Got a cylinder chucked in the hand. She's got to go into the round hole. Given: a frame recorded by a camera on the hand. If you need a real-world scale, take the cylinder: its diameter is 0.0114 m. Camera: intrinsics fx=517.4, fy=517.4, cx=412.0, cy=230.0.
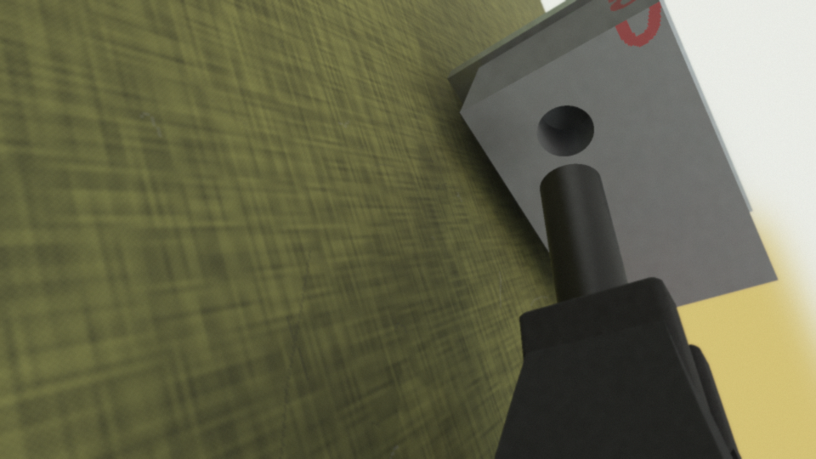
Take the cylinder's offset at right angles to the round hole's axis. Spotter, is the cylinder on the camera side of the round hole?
Yes
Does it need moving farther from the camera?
Yes.
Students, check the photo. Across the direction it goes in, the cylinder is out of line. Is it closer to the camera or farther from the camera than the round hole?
Closer
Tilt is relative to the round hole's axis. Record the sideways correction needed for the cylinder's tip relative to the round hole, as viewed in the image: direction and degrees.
Right, 8.2°
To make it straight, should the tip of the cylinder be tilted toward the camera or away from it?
The tip should be tilted 16.4° away from the camera.
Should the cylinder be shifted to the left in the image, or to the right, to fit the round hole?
It should be shifted to the left.
